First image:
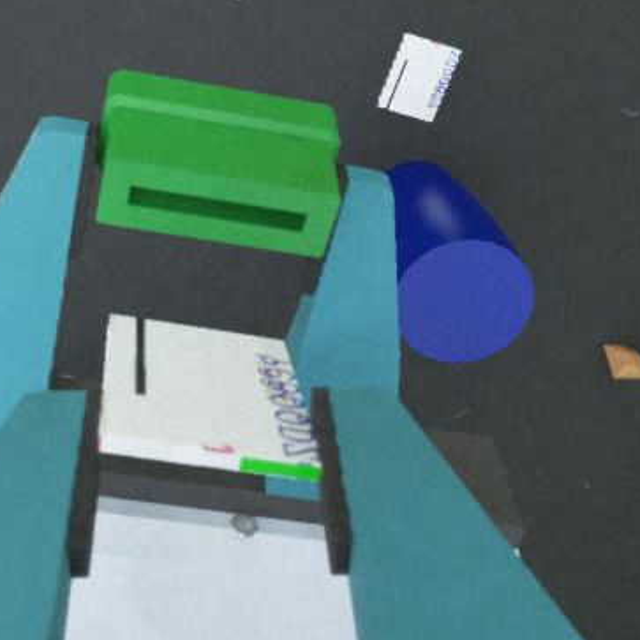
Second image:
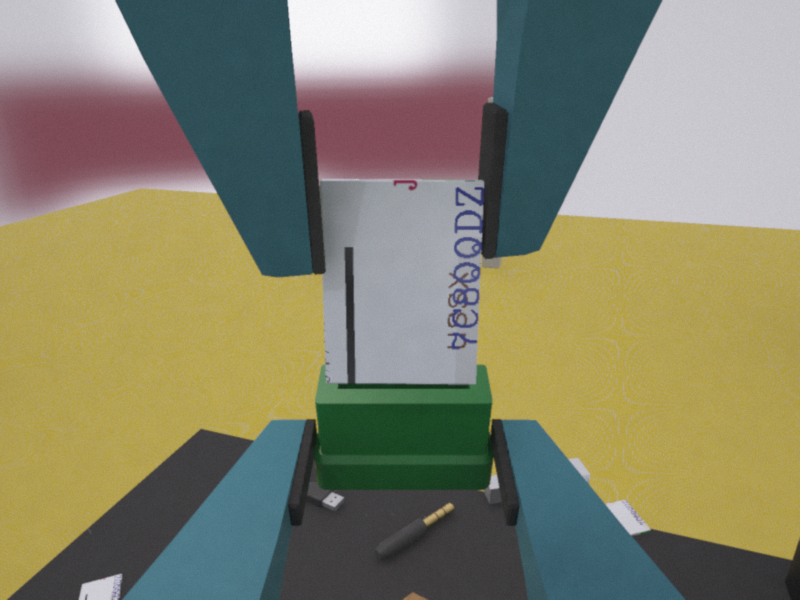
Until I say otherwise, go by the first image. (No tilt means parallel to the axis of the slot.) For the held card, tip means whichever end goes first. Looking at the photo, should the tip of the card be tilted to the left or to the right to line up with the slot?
To the right.
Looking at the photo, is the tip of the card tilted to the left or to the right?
To the left.
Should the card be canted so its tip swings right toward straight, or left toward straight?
Right
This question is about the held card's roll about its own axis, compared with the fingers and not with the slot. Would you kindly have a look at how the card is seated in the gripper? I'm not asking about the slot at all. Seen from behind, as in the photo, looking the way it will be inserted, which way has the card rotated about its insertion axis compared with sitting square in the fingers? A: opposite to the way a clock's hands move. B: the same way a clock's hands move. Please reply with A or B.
B
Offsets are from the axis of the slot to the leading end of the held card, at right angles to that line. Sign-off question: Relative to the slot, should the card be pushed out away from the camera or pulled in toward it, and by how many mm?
In toward the camera, 12.5 mm
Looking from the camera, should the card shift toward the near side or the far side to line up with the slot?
Near side
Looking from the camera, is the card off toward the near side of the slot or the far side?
Far side
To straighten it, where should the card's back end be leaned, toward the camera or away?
It should be leaned away from the camera.
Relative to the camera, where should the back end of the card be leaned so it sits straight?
Away from the camera
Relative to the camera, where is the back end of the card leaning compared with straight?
Toward the camera
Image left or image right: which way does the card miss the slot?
Image left
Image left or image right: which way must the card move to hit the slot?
Image right
